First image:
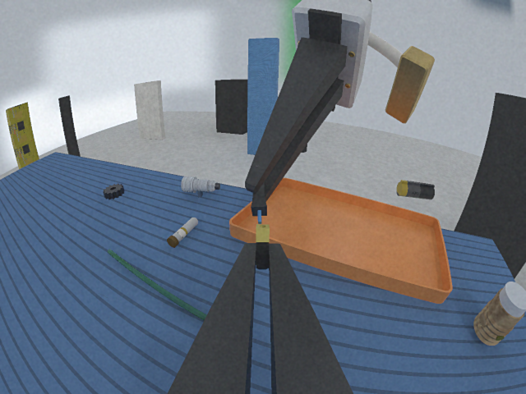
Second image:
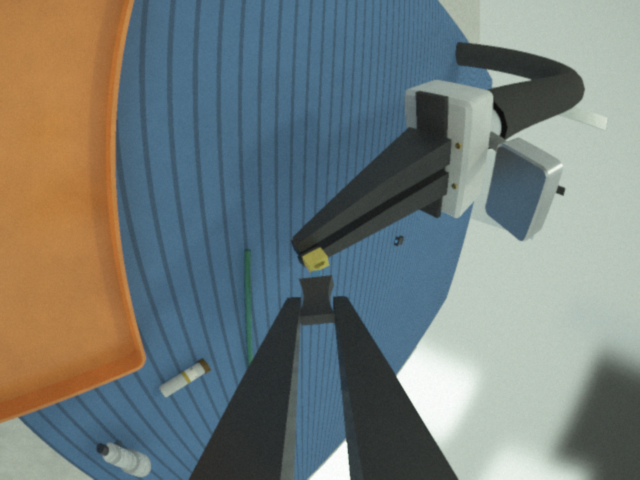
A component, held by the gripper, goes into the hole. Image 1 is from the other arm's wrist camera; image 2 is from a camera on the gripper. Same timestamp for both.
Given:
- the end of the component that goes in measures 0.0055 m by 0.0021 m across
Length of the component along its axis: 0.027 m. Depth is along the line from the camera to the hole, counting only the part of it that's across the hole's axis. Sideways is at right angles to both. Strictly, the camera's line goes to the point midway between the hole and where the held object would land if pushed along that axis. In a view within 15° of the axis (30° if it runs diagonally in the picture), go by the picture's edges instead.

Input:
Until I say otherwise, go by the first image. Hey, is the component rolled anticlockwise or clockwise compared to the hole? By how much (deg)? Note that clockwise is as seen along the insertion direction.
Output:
1° clockwise
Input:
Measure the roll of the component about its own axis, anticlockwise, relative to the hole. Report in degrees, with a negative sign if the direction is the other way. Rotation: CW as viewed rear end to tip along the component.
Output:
-1
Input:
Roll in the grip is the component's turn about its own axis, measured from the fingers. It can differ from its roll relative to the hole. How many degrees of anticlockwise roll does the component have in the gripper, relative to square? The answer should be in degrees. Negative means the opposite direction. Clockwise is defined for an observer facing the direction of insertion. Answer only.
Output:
+9
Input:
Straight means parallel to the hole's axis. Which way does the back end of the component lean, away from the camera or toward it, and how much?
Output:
Away from the camera, 27 degrees.
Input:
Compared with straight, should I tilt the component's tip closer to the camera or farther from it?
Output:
Farther from the camera.
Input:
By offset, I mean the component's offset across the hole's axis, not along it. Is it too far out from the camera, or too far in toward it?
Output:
Too far out from the camera, 2.7 mm.
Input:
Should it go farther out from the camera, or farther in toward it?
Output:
Farther in toward the camera, 2.7 mm.
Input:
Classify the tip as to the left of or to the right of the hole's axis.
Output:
left
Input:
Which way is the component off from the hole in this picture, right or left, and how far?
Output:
Left, 1.6 mm
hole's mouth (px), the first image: (262, 226)
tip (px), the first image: (259, 222)
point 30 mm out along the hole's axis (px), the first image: (263, 170)
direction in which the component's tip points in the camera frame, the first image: [0.04, 0.92, -0.38]
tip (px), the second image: (316, 271)
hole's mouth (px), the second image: (319, 265)
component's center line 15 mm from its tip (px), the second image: (317, 296)
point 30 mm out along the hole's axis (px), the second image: (351, 306)
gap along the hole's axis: 1.3 mm
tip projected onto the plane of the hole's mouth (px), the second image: (315, 269)
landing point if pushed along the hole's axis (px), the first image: (259, 225)
